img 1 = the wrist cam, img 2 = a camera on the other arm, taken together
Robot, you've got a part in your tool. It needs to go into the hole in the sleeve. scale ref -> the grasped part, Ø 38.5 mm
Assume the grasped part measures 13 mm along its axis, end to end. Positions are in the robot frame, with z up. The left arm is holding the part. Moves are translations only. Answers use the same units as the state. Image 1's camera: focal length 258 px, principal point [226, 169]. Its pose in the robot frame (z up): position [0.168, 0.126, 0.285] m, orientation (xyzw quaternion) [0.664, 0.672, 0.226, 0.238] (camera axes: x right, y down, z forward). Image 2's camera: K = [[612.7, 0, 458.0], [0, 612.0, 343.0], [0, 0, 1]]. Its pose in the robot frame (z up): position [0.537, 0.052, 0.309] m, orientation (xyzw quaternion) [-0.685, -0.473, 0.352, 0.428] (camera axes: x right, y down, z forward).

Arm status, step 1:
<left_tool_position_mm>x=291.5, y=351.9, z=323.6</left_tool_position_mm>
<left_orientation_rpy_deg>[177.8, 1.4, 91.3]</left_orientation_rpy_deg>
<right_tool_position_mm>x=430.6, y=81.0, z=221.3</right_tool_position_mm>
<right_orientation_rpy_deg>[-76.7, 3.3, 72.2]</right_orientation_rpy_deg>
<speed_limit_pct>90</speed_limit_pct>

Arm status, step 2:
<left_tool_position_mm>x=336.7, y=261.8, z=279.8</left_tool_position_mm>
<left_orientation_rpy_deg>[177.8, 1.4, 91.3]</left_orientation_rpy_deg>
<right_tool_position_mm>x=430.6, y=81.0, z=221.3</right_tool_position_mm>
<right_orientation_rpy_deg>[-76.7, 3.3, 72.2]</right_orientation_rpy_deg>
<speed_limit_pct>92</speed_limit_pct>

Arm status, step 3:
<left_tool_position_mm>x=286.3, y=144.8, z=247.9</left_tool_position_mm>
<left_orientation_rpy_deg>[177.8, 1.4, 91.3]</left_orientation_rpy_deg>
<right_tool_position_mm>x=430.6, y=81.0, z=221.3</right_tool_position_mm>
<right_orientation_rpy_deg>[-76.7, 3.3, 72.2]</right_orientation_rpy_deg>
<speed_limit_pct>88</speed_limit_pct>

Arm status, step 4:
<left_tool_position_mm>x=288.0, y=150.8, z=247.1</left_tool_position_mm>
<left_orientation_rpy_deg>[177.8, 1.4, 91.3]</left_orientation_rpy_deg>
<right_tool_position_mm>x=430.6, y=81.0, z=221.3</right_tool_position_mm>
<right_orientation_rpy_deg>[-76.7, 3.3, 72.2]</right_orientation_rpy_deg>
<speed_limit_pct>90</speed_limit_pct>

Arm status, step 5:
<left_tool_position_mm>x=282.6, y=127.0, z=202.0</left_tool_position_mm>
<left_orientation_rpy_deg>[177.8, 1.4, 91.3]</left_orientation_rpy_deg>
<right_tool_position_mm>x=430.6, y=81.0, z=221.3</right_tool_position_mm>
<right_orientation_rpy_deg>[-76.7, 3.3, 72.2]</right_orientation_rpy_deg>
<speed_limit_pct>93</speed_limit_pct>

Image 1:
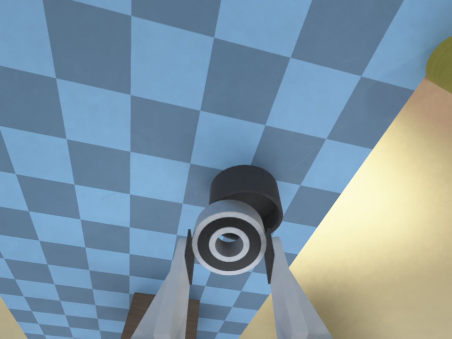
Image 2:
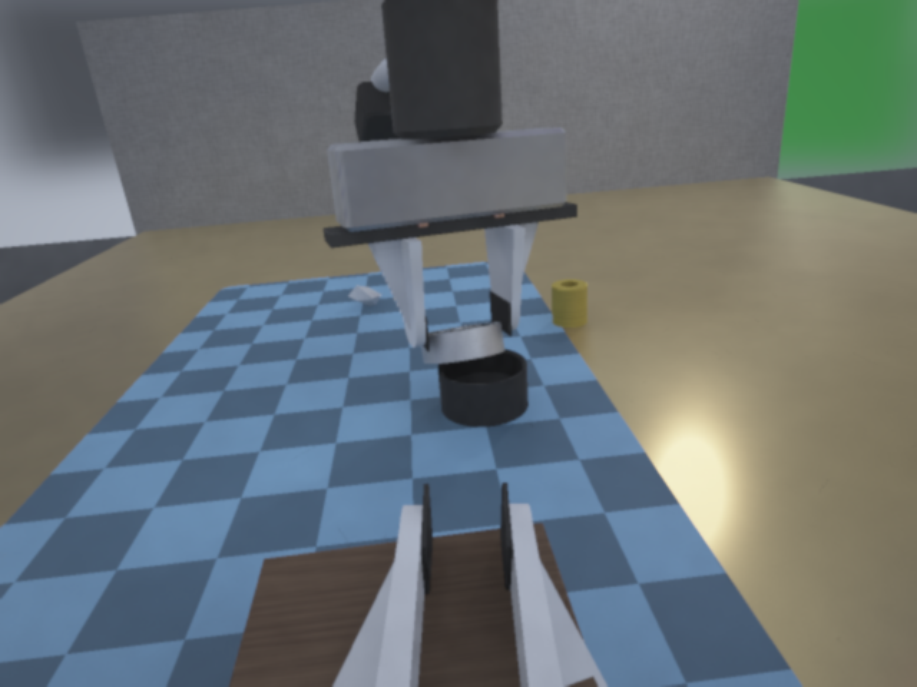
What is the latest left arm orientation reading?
[177.8, 1.4, 91.3]

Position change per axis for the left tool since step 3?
x=-3.7, y=-17.8, z=-45.9
